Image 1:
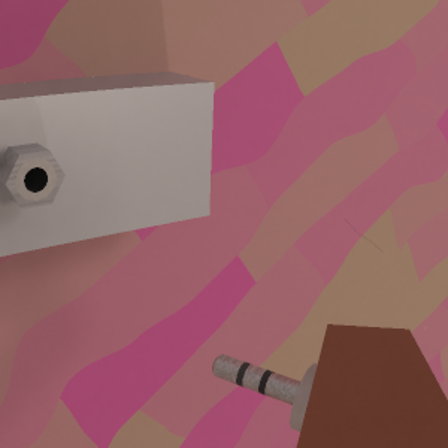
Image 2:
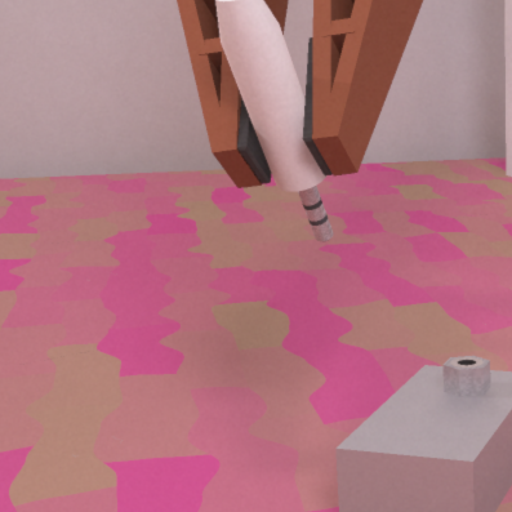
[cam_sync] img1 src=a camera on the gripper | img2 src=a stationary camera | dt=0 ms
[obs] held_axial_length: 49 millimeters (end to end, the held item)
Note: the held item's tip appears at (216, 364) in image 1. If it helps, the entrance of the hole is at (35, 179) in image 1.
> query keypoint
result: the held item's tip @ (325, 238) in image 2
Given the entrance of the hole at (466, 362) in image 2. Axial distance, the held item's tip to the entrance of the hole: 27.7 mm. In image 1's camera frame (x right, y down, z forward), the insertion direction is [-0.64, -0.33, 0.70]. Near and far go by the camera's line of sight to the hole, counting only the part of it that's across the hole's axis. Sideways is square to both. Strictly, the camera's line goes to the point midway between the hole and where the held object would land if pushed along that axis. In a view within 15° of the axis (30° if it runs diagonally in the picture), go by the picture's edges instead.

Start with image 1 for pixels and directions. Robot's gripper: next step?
Tilt the held item's tail end 15° down in the image and 22° towards the camera, pivoting on its tip. Shift the held item 6 mm up in the image and 27 mm towards the camera. Then slide it straight in.

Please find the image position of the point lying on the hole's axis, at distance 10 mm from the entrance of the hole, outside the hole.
(59, 196)

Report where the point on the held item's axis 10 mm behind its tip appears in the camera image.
(278, 386)

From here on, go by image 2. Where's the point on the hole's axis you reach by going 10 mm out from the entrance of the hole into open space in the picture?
(466, 315)

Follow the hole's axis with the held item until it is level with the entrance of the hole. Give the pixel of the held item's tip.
(332, 377)

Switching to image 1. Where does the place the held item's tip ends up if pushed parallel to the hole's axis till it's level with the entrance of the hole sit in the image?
(127, 293)

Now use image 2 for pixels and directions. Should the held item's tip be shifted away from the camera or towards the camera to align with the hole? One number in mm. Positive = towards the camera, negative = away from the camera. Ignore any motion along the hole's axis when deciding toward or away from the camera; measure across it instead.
-7

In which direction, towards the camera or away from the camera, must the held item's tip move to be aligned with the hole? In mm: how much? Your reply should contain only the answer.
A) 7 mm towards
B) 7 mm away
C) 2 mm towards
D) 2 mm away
B
